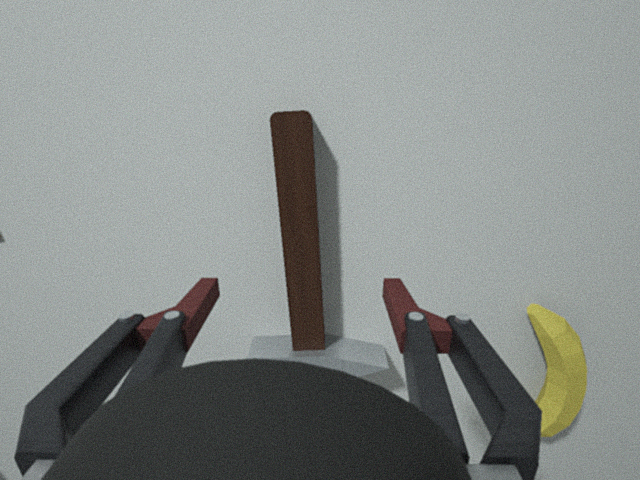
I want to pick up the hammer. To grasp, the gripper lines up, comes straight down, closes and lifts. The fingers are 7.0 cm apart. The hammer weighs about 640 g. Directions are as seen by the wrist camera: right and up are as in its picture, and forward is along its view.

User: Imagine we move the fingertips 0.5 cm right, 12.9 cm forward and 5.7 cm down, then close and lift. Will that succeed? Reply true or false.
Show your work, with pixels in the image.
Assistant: Open fingertips: (272, 334) and (358, 335)
Their height above the table: 1.6 cm
Way in: clear.
The fingers overlap it by 0.5 cm from their tips.
Width at the pads: 2.5 cm
Once gripped, the pads press on it head-on.
Weight: about 640 g
Center of mass: (305, 348), 1.6 cm horizontally from the middle of where it's gripped
The pads can hold that.
Answer: true

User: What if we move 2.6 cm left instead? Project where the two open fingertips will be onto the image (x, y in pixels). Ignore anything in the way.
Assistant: (159, 286) and (322, 286)

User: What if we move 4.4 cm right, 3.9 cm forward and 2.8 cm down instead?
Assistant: (322, 328) and (451, 329)

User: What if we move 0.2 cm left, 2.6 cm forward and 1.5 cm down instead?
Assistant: (231, 309) and (369, 309)

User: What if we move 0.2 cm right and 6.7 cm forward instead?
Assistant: (254, 272) and (366, 272)

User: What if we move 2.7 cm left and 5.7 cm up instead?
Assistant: (155, 153) and (318, 153)

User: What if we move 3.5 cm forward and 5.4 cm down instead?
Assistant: (238, 379) and (370, 380)

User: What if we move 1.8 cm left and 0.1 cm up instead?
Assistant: (177, 285) and (341, 286)

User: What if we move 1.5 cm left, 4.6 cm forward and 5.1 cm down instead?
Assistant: (216, 365) and (340, 366)
